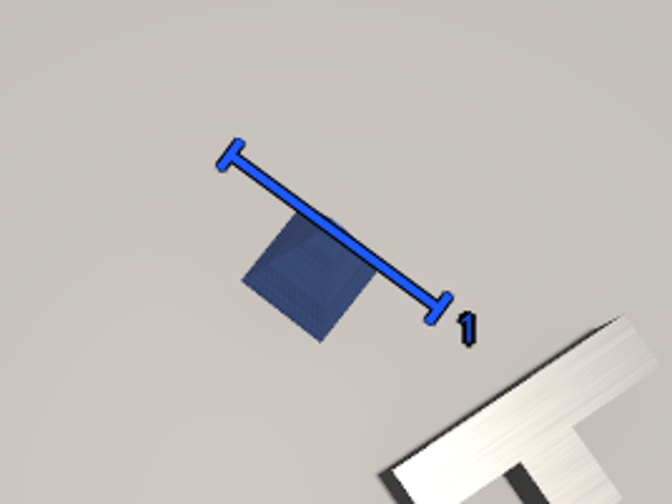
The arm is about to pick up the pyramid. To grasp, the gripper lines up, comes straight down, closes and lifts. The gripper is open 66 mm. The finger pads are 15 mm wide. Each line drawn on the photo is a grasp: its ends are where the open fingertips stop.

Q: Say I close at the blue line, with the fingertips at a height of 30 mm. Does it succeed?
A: Yes
